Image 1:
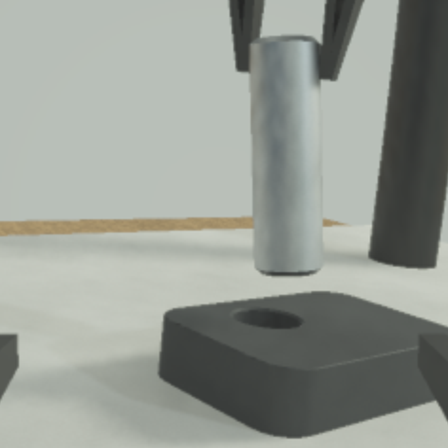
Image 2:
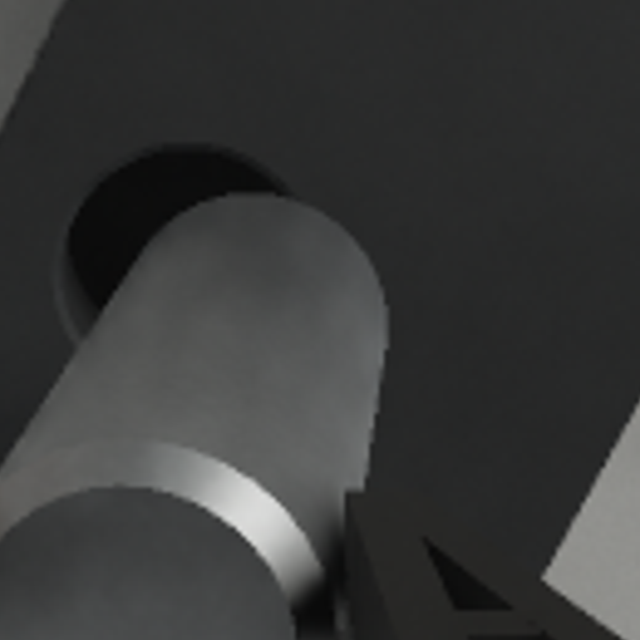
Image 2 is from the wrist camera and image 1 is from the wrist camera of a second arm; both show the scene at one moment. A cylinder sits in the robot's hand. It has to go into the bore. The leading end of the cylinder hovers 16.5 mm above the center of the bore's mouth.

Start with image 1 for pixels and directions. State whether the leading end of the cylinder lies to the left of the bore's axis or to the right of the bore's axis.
right
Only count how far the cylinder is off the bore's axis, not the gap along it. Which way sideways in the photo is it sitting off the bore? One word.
right
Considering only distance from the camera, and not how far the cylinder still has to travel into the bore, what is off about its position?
It is too close to the camera
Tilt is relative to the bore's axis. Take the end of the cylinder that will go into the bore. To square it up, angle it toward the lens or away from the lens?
Away from the lens
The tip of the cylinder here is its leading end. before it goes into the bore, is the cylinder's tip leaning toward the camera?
yes
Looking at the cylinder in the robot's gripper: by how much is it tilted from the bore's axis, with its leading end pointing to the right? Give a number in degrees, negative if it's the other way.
8
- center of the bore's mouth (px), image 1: (267, 317)
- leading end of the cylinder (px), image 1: (288, 272)
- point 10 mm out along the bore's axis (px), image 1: (270, 288)
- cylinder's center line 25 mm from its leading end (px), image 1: (287, 195)
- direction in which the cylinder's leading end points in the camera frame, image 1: [0.03, 0.99, 0.10]
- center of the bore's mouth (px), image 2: (186, 274)
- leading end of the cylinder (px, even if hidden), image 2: (255, 318)
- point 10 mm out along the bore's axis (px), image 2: (188, 299)
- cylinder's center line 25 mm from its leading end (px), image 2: (224, 398)
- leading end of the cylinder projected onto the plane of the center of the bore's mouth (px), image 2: (247, 275)
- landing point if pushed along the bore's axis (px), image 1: (283, 321)
